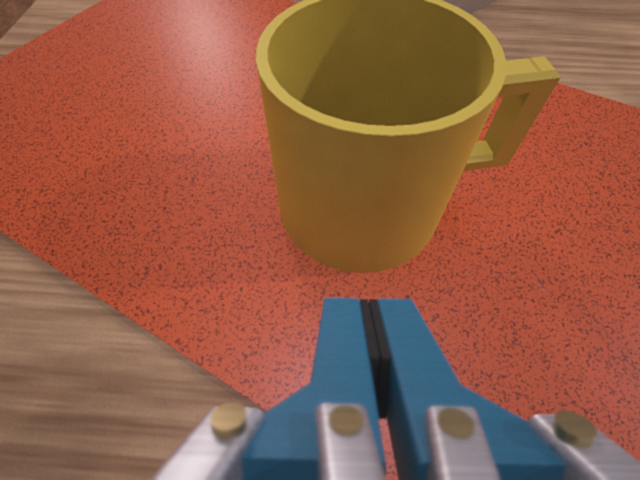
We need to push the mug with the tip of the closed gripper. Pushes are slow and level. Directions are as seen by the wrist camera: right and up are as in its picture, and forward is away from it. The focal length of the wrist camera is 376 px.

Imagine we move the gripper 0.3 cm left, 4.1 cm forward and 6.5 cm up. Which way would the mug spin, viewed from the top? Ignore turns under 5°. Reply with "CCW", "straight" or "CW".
CW

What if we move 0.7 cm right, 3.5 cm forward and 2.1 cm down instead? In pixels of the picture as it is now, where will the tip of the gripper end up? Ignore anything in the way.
(373, 364)

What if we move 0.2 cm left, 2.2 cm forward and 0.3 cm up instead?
(351, 298)

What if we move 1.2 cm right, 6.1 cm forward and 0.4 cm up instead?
(377, 280)

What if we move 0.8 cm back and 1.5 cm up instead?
(371, 261)
